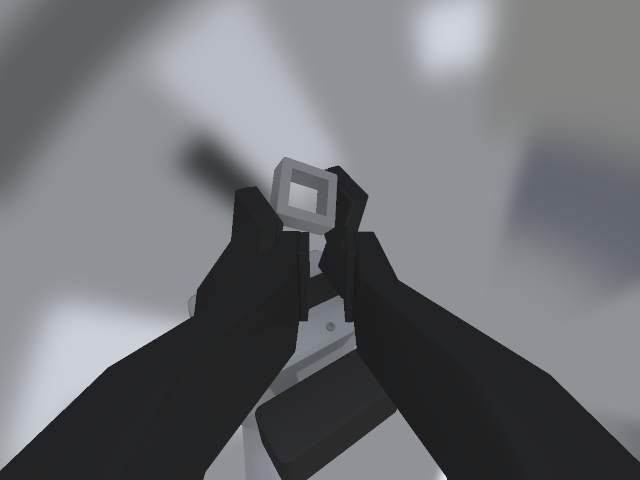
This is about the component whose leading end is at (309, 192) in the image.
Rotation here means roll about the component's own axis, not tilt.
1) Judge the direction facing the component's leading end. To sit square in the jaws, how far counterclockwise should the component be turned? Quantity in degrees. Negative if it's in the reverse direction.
+30.1
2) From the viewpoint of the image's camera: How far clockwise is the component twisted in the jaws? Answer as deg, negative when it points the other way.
+30.1
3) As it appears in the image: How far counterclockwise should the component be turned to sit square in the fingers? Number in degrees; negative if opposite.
+30.1
